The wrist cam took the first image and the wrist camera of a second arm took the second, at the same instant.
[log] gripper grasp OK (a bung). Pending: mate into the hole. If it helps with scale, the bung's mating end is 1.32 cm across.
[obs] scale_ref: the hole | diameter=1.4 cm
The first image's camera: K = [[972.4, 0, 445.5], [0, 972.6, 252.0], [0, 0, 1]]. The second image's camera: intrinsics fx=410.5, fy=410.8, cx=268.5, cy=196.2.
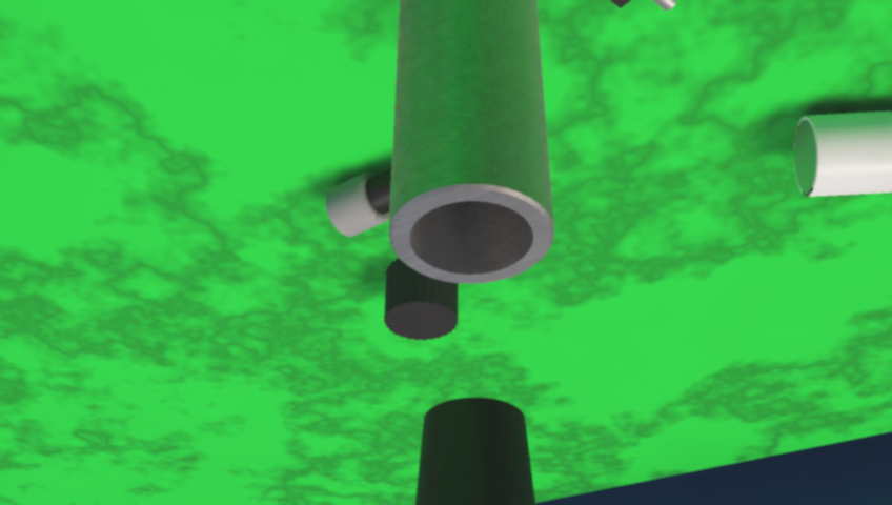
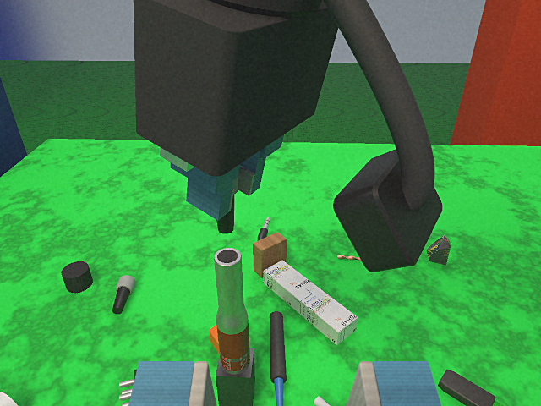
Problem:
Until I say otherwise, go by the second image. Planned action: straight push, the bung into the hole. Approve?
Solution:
Yes. It's lined up and straight, so guide it straight in.
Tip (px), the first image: (474, 420)
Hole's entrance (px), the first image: (471, 239)
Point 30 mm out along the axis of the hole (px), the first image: (475, 493)
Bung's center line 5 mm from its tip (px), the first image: (474, 467)
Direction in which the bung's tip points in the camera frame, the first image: [0.01, -0.81, 0.58]
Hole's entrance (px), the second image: (227, 256)
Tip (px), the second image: (226, 229)
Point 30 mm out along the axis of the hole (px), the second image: (224, 219)
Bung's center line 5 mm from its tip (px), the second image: (225, 223)
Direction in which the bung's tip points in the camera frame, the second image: [0.00, 0.85, 0.52]
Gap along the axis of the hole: 23 mm
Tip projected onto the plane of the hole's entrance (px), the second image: (228, 256)
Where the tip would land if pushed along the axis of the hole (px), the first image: (471, 237)
